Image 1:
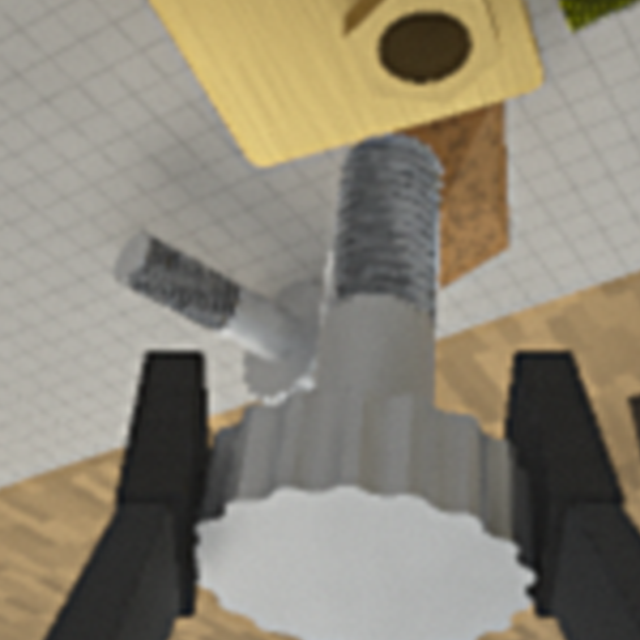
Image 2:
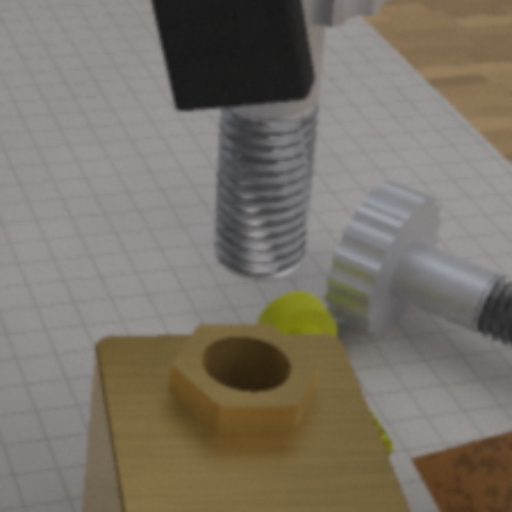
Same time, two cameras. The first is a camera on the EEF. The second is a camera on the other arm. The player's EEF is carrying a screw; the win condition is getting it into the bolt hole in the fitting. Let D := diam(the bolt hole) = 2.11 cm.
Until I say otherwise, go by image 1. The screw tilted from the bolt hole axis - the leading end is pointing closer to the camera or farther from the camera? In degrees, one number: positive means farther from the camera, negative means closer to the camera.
4
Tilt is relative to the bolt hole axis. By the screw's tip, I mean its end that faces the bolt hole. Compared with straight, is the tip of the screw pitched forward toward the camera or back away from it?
The tip is pitched back away from the camera.
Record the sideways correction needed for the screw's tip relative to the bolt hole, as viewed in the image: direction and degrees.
Left, 6°
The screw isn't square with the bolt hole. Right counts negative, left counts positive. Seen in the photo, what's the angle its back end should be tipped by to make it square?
-6°
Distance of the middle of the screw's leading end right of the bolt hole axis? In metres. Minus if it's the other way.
-0.009
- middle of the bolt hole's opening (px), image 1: (424, 48)
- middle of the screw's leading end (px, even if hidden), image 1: (391, 168)
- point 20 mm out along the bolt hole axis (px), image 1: (431, 110)
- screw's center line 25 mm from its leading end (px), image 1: (383, 263)
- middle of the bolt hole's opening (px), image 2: (246, 363)
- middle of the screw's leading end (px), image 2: (259, 253)
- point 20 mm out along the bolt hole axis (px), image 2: (257, 293)
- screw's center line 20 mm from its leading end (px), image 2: (264, 178)
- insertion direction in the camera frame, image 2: [-0.06, 0.84, 0.53]
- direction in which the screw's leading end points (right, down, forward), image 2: [0.02, 0.79, 0.61]
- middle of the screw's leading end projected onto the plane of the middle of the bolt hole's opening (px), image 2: (239, 386)
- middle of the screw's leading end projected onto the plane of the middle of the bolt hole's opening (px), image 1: (382, 48)
